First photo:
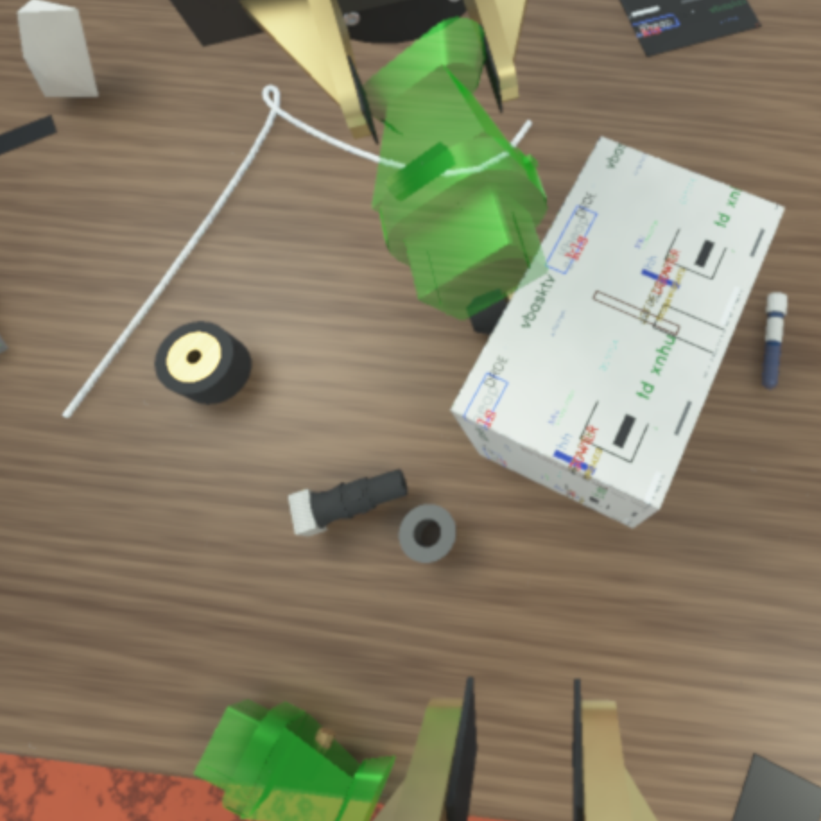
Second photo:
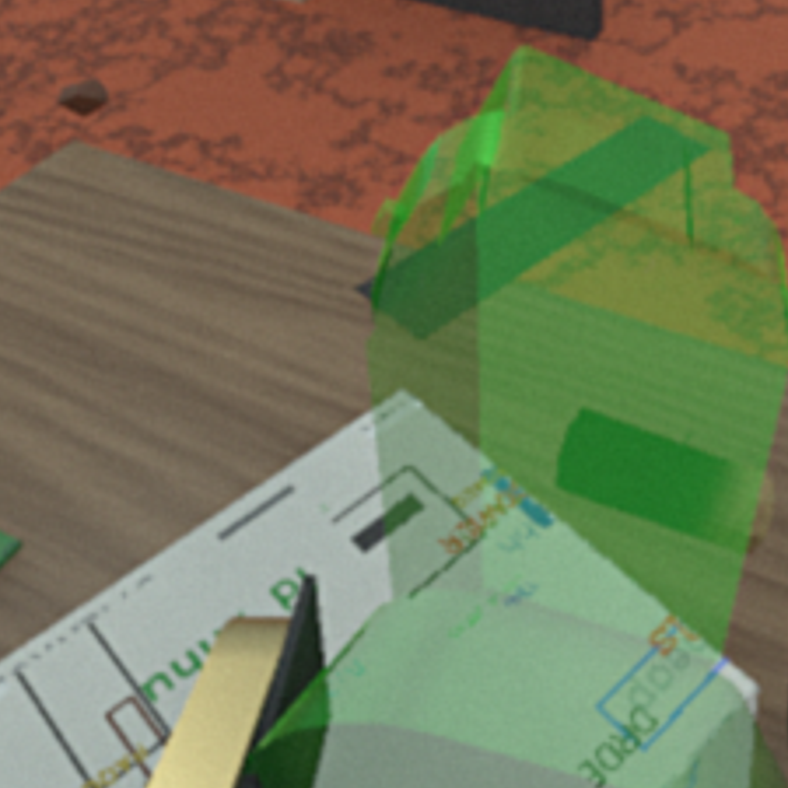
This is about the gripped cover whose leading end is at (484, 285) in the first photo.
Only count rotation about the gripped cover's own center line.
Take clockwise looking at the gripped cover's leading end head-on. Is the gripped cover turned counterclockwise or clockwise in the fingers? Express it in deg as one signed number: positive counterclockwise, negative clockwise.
27.3
